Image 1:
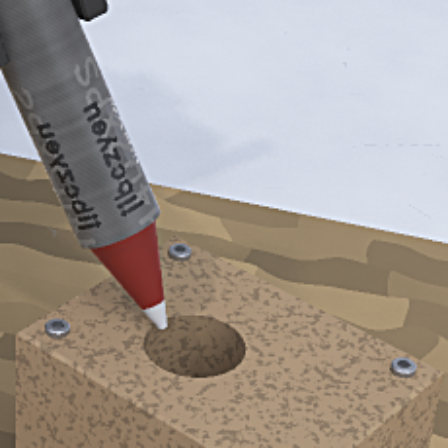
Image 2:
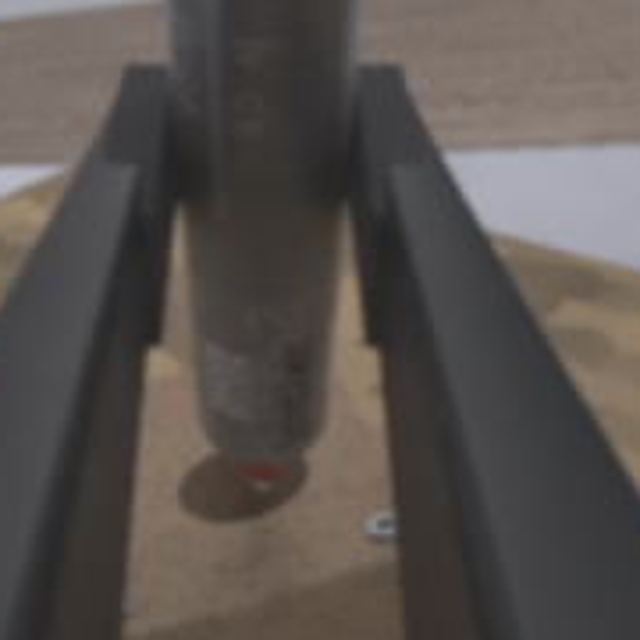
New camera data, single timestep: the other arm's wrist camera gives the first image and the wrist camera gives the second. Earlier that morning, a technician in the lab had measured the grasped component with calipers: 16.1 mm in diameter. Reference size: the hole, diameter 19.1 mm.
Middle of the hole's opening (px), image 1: (194, 345)
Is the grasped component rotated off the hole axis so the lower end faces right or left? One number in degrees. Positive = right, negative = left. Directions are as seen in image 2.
-7
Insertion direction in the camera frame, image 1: [-0.04, 0.82, 0.57]
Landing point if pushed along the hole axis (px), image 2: (266, 498)
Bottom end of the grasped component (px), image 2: (263, 485)
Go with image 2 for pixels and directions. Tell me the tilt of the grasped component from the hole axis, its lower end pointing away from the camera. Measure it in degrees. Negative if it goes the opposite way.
+29
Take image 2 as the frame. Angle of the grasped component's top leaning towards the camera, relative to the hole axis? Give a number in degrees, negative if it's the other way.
+29
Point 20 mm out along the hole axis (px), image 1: (202, 256)
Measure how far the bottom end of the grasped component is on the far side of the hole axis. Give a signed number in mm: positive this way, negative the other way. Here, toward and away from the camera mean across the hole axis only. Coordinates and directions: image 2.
-5.8
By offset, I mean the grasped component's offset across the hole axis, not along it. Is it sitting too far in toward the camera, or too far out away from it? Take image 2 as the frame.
Too far in toward the camera
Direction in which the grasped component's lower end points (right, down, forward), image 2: [0.00, 0.72, 0.70]
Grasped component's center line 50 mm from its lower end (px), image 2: (263, 260)
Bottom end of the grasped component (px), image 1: (163, 327)
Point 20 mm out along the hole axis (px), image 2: (208, 362)
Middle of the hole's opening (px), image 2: (242, 480)
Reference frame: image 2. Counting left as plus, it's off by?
-2.5 mm
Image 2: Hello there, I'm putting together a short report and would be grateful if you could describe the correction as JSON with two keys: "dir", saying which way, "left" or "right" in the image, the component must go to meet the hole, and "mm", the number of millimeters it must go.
{"dir": "left", "mm": 2.5}
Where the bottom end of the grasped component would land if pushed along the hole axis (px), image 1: (162, 337)
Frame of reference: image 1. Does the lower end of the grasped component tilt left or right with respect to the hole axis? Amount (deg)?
Right, 26°
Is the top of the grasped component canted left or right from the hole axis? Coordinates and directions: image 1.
Left
